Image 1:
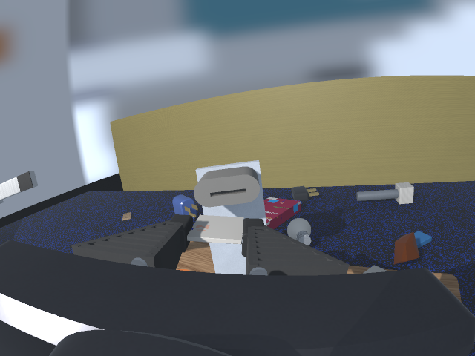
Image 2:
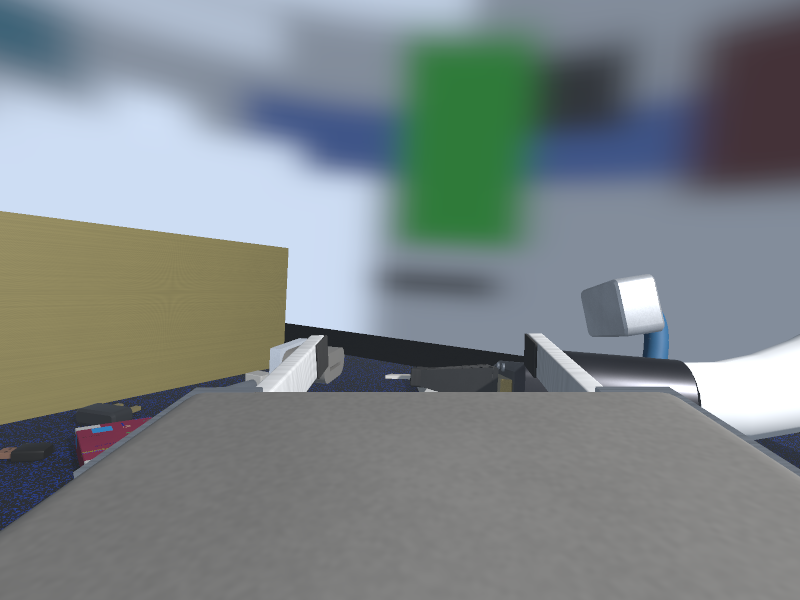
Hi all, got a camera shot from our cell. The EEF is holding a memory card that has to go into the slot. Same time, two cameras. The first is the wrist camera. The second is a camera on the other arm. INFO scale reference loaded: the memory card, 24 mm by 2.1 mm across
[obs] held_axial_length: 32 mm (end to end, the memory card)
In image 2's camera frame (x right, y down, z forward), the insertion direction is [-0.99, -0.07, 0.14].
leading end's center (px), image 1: (221, 217)
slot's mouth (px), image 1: (227, 192)
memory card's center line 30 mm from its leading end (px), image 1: (214, 238)
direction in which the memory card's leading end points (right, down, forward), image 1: [0.04, -0.17, 0.98]
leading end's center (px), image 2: (388, 376)
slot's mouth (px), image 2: (335, 365)
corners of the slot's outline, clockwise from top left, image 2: (330, 367), (340, 360), (340, 364), (329, 371)
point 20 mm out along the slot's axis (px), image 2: (363, 368)
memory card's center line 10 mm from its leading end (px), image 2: (403, 376)
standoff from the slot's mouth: 37.5 mm
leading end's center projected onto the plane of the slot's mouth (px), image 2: (334, 370)
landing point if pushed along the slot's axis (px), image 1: (226, 197)
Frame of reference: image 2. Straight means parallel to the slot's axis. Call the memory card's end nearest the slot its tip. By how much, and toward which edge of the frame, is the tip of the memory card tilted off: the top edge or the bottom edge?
3.6° toward the bottom edge
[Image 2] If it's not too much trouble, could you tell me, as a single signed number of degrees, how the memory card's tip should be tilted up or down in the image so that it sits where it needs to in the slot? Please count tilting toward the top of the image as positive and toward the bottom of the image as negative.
+3.6°
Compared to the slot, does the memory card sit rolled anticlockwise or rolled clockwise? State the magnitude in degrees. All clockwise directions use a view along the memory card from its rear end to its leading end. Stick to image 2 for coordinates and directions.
clockwise, 9.7°
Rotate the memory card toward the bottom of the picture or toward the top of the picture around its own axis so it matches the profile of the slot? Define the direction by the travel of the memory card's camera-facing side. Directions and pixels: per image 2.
down
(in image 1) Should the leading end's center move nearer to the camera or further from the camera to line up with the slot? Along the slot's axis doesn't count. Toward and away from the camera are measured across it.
nearer
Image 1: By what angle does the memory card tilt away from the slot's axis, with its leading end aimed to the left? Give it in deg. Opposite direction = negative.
-1.4
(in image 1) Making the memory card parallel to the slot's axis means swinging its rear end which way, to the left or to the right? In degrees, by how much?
right, 1.4°
